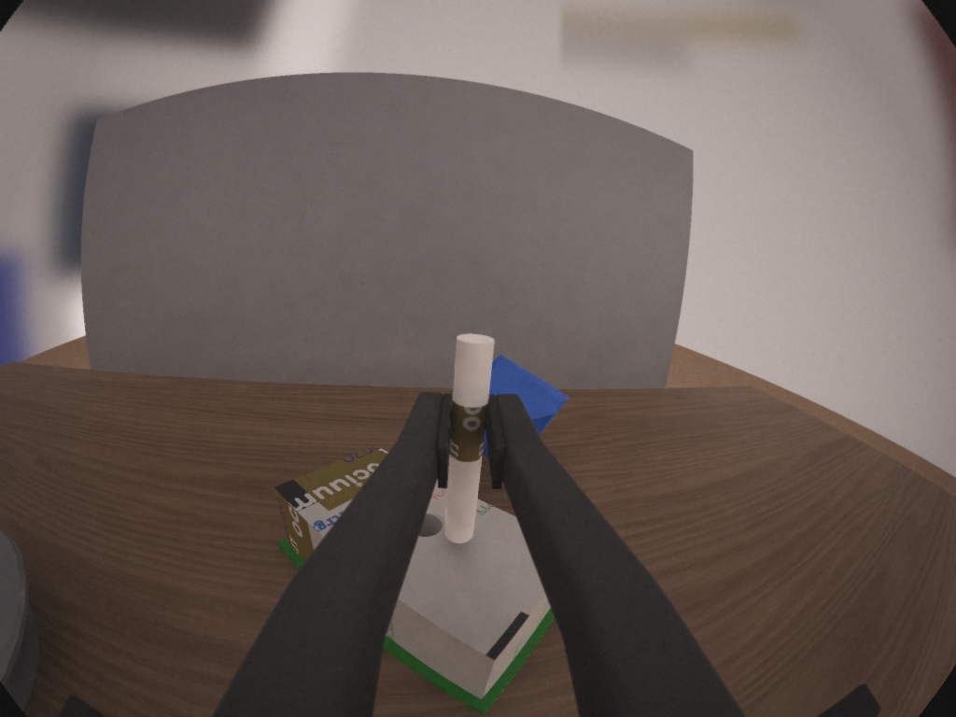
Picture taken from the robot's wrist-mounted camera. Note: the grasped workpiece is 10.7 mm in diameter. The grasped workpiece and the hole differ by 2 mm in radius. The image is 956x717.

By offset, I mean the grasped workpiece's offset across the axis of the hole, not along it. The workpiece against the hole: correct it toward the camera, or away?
away

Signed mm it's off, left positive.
-13.7 mm

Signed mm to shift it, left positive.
13.7 mm

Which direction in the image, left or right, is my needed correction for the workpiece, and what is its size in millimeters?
Left, 13.7 mm

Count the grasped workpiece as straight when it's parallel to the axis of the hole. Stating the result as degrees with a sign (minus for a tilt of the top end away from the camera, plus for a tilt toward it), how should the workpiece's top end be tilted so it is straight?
-2.1°

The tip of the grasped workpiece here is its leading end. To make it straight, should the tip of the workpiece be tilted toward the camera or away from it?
The tip should be tilted 2.1° toward the camera.
